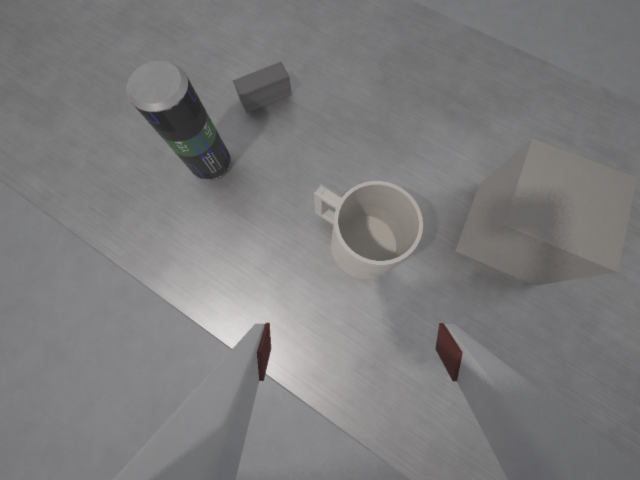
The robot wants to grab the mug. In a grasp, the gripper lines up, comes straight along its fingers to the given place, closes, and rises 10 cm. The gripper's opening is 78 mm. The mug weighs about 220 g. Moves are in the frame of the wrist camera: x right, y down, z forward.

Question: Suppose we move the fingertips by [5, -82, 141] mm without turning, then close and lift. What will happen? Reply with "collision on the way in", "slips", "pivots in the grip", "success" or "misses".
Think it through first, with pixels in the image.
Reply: Open fingertips: [301, 200] and [383, 200]
Their height above the table: 81 mm
Way in: clear.
The fingers overlap it by 15 mm from their tips.
Width at the pads: 16 mm
Once gripped, the pads press on it about 10° from head-on.
Weight: about 220 g
Center of mass: [364, 233]
The pads can hold that.
Answer: success

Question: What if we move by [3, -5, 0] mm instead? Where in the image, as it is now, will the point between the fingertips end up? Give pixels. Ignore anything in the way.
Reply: [360, 325]

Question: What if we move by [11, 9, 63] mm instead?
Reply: [359, 319]

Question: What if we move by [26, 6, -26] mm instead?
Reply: [428, 374]
